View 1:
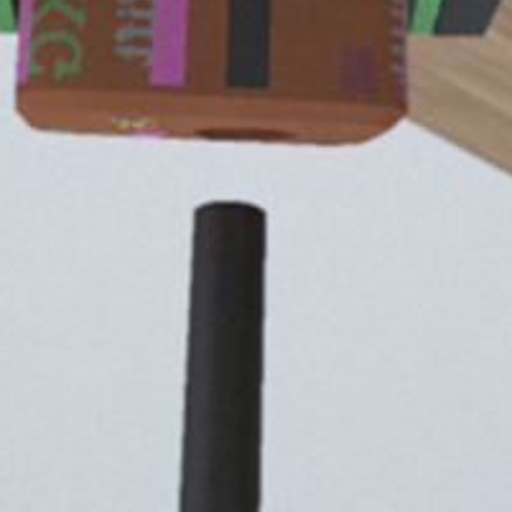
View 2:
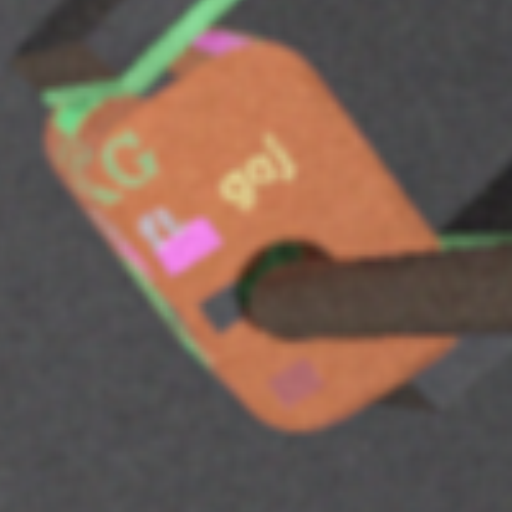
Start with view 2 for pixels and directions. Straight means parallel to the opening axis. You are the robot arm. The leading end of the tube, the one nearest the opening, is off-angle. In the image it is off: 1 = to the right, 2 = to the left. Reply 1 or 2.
2

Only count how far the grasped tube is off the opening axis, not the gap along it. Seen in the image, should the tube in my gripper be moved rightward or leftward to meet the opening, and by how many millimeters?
Rightward, 1.7 mm

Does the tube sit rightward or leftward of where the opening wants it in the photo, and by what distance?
Leftward, 1.7 mm

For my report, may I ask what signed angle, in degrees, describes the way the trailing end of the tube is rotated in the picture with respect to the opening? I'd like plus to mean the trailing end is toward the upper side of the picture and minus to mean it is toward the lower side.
+13.1°

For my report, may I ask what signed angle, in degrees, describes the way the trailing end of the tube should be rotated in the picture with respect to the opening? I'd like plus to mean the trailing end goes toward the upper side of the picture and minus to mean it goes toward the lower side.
-13.1°
